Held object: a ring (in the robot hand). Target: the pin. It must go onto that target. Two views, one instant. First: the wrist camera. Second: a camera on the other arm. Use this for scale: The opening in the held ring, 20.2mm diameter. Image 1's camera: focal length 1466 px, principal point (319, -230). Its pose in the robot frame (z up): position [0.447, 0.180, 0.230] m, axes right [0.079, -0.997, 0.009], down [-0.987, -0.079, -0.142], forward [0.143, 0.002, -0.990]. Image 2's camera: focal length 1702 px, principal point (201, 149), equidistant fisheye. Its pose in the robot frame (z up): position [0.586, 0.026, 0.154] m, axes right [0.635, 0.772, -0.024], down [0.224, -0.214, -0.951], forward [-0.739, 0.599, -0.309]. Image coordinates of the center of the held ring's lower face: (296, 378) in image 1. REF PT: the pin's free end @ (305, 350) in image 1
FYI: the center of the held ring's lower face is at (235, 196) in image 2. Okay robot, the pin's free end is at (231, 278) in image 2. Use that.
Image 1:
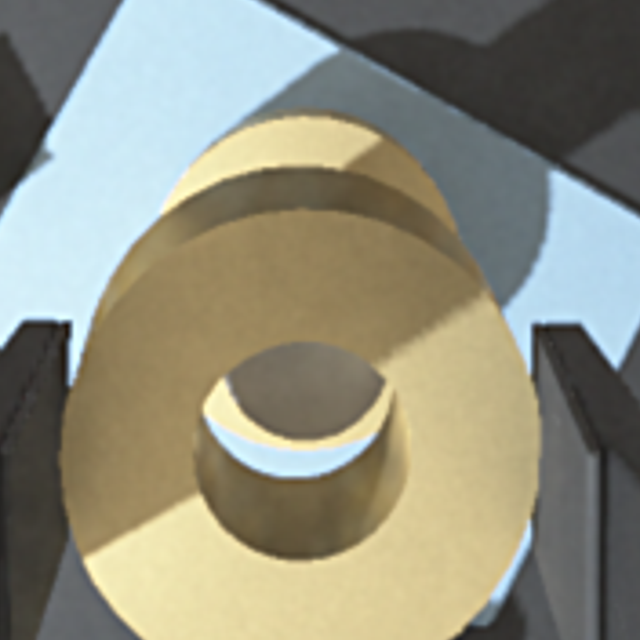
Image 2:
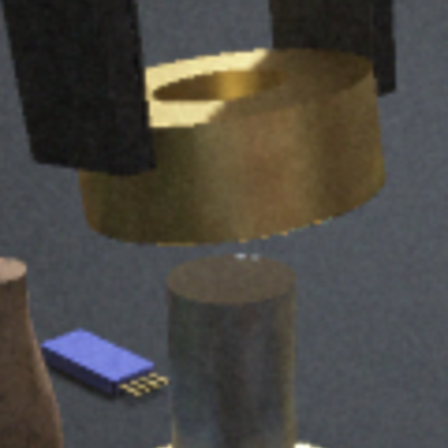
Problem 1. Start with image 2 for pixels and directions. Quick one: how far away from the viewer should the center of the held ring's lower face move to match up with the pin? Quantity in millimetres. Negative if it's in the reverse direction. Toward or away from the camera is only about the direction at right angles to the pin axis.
0

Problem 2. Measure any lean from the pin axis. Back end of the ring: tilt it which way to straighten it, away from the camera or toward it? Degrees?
Toward the camera, 4°

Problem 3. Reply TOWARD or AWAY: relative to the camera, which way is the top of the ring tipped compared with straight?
AWAY
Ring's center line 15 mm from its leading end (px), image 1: (302, 442)

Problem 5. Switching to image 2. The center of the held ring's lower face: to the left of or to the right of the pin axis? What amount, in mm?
Right, 1 mm
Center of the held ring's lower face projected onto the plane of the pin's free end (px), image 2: (236, 277)
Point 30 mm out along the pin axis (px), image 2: (227, 84)
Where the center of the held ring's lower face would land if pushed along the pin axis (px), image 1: (297, 348)
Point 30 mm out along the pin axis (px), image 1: (305, 431)
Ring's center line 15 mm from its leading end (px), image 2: (221, 97)
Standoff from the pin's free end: 13 mm

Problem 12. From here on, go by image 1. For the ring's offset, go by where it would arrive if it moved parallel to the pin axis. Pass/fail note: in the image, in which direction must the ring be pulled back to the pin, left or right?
Right

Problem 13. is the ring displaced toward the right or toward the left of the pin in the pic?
toward the left
